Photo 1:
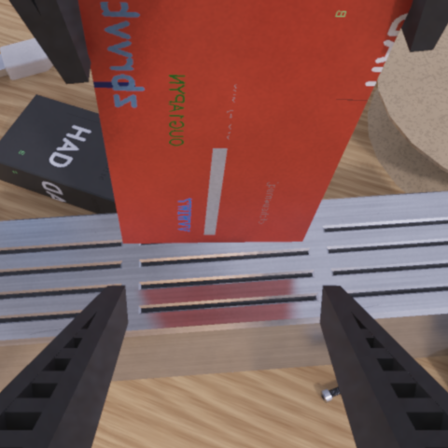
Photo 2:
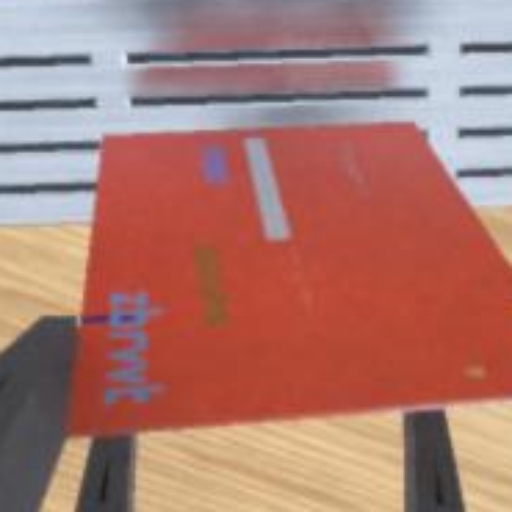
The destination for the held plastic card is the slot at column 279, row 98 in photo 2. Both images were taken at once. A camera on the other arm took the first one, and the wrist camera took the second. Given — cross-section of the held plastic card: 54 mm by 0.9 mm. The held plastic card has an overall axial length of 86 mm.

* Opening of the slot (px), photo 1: (225, 257)
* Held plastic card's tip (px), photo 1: (214, 241)
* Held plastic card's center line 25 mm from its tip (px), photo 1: (220, 196)
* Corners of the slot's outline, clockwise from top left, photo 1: (143, 261), (306, 249), (306, 253), (143, 265)
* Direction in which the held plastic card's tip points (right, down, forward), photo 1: [-0.08, 0.45, 0.89]
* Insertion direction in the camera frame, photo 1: [0.01, 0.49, 0.87]
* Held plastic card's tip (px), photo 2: (261, 129)
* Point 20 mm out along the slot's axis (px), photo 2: (281, 131)
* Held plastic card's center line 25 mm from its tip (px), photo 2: (276, 184)
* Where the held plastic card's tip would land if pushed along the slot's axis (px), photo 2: (261, 108)
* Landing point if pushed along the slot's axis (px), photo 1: (215, 262)
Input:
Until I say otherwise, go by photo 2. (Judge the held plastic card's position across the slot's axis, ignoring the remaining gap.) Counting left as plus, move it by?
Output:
-3 mm
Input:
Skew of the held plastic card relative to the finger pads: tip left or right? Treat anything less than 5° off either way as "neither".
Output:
Left
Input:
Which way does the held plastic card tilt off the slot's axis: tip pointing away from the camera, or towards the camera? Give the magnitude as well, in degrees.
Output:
3° towards
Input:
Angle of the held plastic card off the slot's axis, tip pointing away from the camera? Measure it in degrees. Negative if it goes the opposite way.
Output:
-3
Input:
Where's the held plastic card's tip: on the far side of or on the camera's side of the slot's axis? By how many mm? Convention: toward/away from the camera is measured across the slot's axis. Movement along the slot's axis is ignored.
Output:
2 mm to the far side
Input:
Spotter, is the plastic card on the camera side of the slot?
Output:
No
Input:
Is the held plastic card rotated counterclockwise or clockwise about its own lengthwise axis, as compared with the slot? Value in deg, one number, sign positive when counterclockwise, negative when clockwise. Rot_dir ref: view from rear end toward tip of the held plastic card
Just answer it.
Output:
-1
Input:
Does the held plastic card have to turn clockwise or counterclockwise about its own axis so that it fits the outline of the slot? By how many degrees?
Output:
1° counterclockwise
